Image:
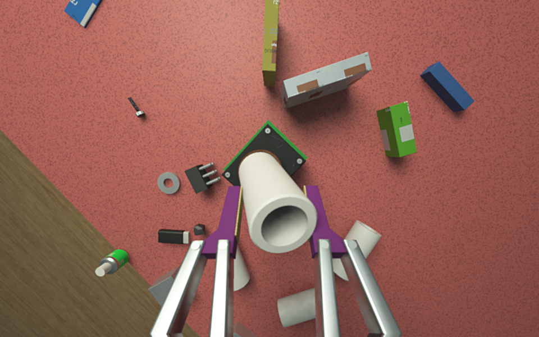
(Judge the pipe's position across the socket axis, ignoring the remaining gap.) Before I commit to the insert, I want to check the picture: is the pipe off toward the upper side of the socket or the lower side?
It's off toward the upper side in the picture.

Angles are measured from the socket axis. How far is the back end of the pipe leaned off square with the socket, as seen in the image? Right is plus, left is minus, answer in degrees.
13°

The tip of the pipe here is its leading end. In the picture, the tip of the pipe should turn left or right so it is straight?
right

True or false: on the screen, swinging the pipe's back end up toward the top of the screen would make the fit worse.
False

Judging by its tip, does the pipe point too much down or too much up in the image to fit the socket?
up

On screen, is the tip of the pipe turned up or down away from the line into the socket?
up
